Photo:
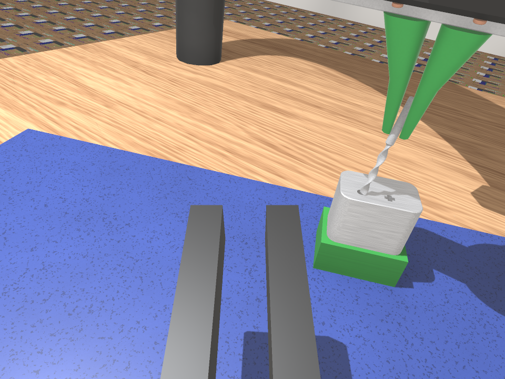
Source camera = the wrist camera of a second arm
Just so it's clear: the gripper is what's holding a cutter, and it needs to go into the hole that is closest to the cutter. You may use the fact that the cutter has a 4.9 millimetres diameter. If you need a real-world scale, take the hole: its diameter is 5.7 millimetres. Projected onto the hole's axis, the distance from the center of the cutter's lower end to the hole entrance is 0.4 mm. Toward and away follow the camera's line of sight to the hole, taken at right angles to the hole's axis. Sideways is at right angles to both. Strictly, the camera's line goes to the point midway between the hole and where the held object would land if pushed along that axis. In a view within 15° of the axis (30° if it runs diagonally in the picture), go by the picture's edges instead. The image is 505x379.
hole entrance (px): (361, 192)
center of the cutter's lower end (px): (362, 193)
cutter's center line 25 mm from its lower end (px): (380, 159)
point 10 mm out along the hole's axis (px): (366, 179)
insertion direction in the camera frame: [-0.11, 0.80, 0.60]
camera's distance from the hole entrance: 23.9 cm
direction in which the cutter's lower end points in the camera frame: [-0.28, 0.82, 0.50]
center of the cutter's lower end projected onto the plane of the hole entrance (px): (362, 193)
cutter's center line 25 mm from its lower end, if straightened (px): (375, 160)
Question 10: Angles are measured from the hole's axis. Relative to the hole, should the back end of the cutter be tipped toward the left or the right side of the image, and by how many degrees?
Toward the left side, 7 degrees
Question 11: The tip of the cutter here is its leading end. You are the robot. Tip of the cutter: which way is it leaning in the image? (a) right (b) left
b
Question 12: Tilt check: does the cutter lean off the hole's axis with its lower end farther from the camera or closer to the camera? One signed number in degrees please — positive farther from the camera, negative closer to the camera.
-9
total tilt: 12 degrees
